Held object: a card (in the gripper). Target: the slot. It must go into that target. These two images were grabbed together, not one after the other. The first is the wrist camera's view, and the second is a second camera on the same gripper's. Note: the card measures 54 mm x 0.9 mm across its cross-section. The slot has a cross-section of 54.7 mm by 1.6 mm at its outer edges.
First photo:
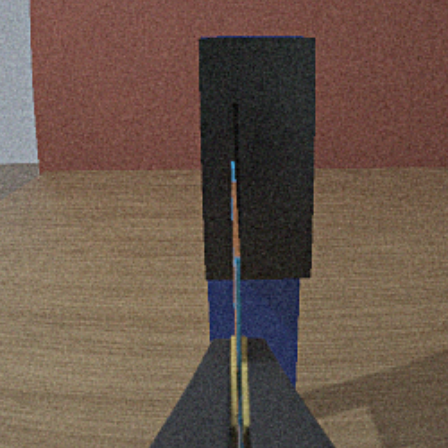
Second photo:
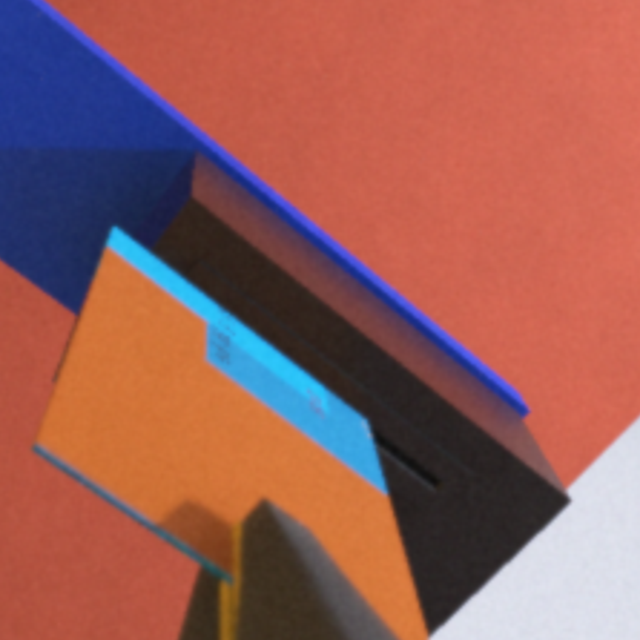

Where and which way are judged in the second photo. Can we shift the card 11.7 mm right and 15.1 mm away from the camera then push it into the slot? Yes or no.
Yes. It's already straight, so go ahead.
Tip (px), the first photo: [234, 234]
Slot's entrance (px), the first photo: [237, 182]
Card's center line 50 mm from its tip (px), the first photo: [236, 298]
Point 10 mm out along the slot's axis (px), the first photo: [237, 189]
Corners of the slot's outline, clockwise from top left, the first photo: [234, 106], [238, 106], [240, 252], [236, 252]
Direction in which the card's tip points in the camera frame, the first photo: [-0.04, -0.24, 0.97]
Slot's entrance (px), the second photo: [324, 398]
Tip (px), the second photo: [244, 329]
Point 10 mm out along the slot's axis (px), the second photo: [328, 420]
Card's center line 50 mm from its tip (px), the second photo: [250, 452]
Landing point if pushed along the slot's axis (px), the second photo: [244, 326]
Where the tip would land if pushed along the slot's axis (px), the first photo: [234, 233]
